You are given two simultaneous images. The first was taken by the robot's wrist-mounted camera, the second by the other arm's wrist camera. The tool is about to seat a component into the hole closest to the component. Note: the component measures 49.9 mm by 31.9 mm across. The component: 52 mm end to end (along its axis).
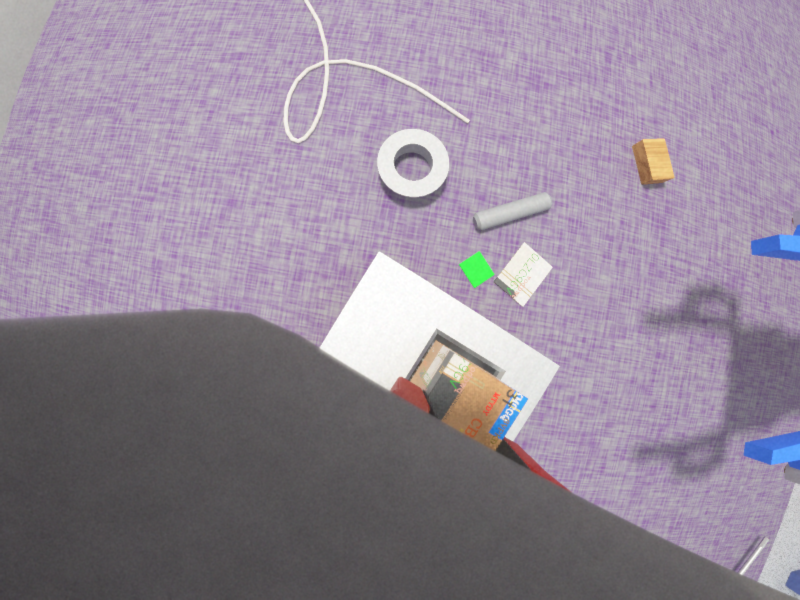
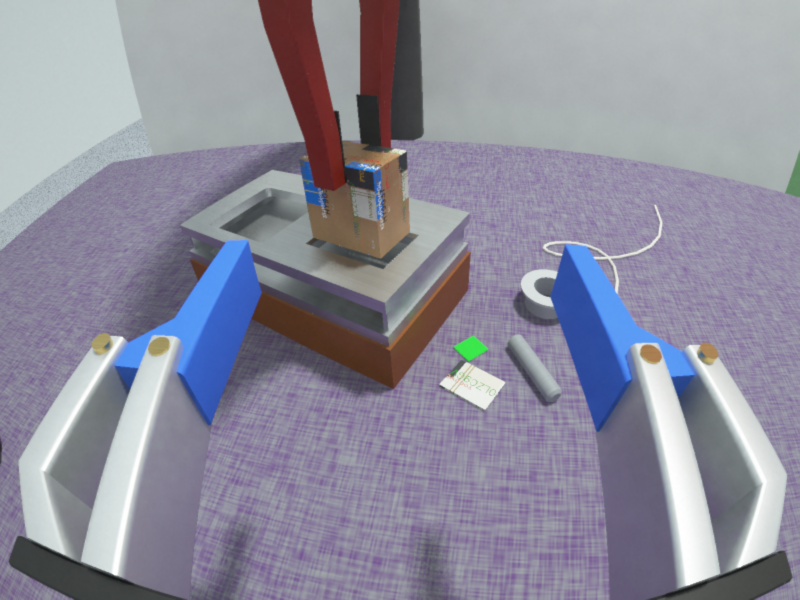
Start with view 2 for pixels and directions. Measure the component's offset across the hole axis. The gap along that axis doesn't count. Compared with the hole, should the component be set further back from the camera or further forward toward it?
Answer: Further forward

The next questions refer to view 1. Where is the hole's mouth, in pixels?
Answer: (439, 402)

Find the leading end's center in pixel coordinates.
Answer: (436, 403)

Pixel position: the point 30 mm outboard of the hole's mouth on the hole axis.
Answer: (448, 418)

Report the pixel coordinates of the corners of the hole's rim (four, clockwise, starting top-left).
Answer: (437, 333), (500, 372), (440, 466), (376, 430)

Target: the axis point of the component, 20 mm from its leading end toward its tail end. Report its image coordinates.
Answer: (441, 414)

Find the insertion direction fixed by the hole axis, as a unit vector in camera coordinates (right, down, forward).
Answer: [-0.04, 0.00, 1.00]

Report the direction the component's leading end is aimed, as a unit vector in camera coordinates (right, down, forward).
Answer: [-0.04, 0.00, 1.00]

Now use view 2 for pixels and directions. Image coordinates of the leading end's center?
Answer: (361, 234)

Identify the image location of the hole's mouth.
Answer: (361, 239)

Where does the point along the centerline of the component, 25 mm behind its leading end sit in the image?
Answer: (356, 198)

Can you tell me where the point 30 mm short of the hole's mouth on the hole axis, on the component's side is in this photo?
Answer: (356, 194)

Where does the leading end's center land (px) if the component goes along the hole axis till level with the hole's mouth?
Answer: (361, 237)

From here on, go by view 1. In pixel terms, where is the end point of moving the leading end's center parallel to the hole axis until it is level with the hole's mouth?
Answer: (435, 402)
